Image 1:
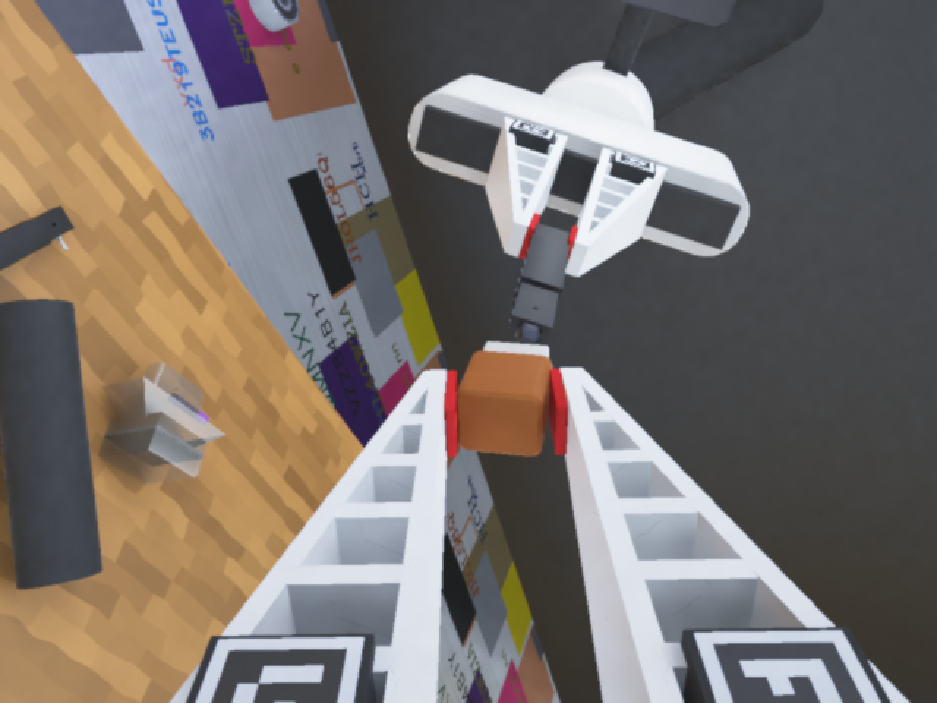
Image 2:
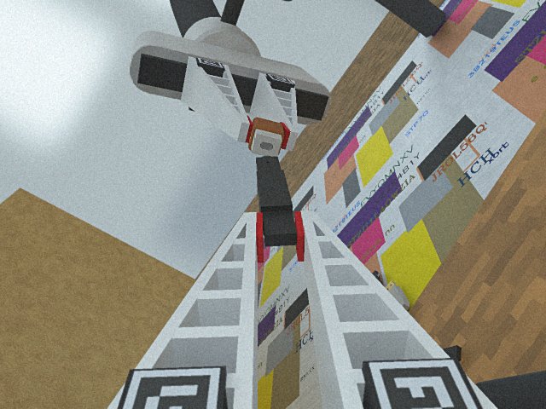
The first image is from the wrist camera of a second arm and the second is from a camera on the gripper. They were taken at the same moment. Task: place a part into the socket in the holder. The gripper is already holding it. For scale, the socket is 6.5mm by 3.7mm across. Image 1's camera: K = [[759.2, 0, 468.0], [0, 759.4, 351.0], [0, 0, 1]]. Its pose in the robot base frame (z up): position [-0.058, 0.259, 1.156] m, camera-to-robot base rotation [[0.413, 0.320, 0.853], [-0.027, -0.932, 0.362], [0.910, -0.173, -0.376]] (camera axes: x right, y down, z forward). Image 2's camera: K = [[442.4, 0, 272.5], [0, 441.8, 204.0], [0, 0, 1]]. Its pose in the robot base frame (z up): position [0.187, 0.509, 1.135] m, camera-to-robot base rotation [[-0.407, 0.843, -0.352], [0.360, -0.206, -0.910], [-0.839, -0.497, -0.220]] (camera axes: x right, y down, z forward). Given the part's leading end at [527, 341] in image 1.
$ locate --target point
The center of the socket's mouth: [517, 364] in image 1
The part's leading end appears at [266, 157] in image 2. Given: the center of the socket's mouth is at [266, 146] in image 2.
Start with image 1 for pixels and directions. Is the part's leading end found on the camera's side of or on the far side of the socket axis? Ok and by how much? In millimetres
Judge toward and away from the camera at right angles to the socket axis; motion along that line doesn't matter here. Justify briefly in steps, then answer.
Image 1: tip at [527, 341], socket at [517, 364]
Image 2: tip at [266, 157], socket at [266, 146]
Let g be the gap along the axis, d the offset away from image 1's camera, and s the offset to the right in image 1
s ≈ 0.5 mm
In image 1 it looks 5.8 mm out along the axis: 0.5 g - 0.87 d = 5.8
In image 2 it looks 5.3 mm out along the axis: 0.33 g + 0.94 d - 0.05 s = 5.3
Solving: g = 13.3 mm, d = 1.0 mm
Final answer: 1.0 mm to the far side
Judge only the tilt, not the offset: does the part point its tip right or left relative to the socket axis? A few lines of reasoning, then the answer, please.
Tip at [527, 341]
50 mm back along its center line: [544, 262]
If it were straight, that would be at [551, 264]
The difference has a component of 7.4 px left
At about 3.48 px/mm, that's 7.4 / 3.48 = 2.1 mm
Its tail end leans asin(2.1 / 50) = 2° that way, so its tip points right
Final answer: right
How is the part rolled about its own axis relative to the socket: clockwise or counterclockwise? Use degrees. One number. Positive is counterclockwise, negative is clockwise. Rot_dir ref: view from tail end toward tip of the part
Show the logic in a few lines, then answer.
Across its tip, its midline runs from [519, 339] to [534, 344]
Matched to the socket, that would run from [519, 341] to [534, 342]
So it's rolled about 16° counterclockwise
Final answer: 16
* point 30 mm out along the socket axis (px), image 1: [535, 307]
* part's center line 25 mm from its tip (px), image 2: [270, 178]
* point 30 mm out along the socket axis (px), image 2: [268, 168]
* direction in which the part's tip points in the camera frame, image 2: [-0.08, -0.45, 0.89]
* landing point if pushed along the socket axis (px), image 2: [265, 148]
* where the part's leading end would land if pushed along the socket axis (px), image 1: [518, 369]
